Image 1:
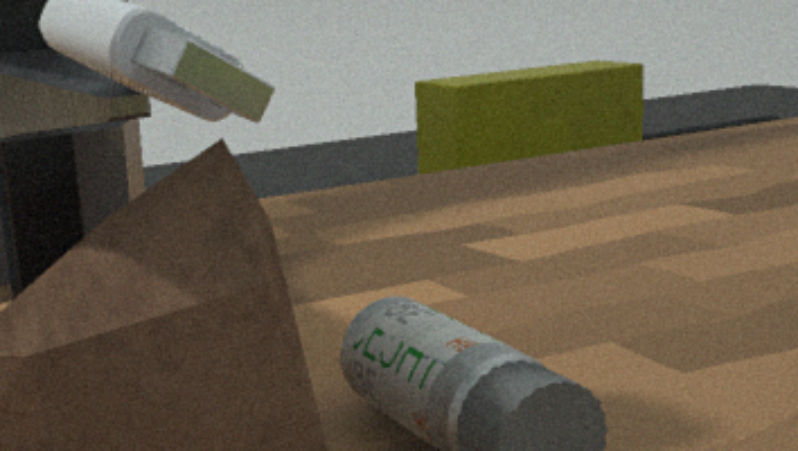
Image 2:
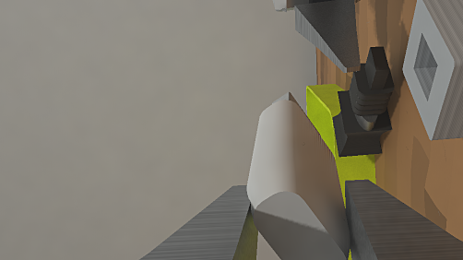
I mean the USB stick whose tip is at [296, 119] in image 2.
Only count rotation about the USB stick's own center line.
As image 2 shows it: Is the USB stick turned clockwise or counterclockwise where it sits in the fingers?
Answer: counterclockwise
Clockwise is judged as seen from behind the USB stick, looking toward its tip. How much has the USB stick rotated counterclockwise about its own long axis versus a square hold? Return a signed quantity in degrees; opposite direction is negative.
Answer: 32
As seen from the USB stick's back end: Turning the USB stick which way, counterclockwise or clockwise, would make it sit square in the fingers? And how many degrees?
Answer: clockwise, 32°
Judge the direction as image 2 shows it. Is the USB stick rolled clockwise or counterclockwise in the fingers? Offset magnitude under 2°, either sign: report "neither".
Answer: counterclockwise
